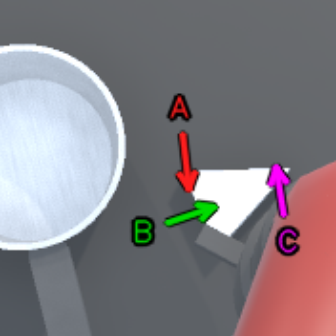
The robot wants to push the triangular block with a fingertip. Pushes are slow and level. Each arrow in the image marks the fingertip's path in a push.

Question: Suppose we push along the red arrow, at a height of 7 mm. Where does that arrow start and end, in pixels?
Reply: From [182, 134] to [189, 188]

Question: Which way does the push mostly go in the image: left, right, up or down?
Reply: down

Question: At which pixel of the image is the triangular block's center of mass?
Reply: [230, 197]

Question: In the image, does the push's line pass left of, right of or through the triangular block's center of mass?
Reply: Left of it

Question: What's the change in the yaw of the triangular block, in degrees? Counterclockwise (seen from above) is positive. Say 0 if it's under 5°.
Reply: 20
